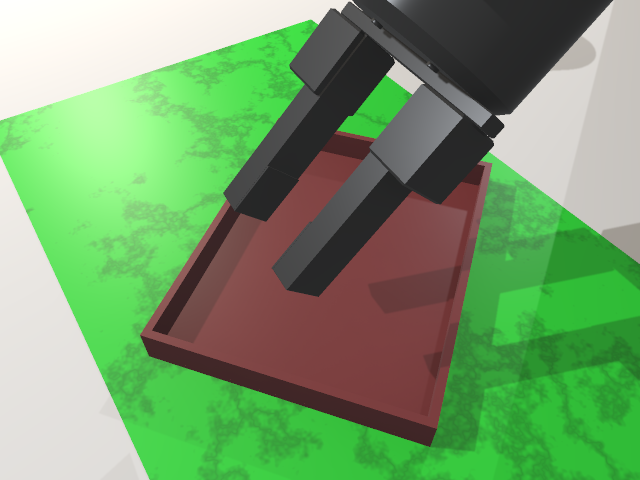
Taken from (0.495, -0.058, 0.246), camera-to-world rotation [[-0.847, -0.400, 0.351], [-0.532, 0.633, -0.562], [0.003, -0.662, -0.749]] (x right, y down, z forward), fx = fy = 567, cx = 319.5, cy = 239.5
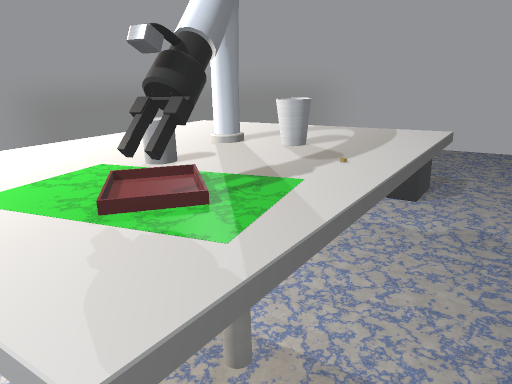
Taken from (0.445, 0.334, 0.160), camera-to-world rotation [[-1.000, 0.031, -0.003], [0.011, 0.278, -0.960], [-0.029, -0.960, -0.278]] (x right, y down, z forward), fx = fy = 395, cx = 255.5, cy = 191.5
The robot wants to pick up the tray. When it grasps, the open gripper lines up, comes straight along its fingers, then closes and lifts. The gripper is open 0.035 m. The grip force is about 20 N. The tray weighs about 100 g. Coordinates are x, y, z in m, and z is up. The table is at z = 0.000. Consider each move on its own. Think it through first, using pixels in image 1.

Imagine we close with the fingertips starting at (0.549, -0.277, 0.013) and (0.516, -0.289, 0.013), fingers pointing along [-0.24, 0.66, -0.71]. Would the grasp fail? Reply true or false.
Open fingertips: (446, 229) and (510, 239)
Their height above the table: 0.013 m
Way in: clear.
The fingers overlap it by 0.017 m from their tips.
Width at the pads: 0.006 m
Once gripped, the pads press on it head-on.
Weight: about 100 g
Center of mass: (338, 255)
The pads can hold that.
Answer: false

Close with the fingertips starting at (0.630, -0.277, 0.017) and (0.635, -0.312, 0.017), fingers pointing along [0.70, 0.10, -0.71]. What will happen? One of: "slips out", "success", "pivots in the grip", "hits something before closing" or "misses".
Open fingertips: (323, 171) and (345, 138)
Their height above the table: 0.017 m
Way in: a finger hits the tray at (368, 141).
Answer: hits something before closing
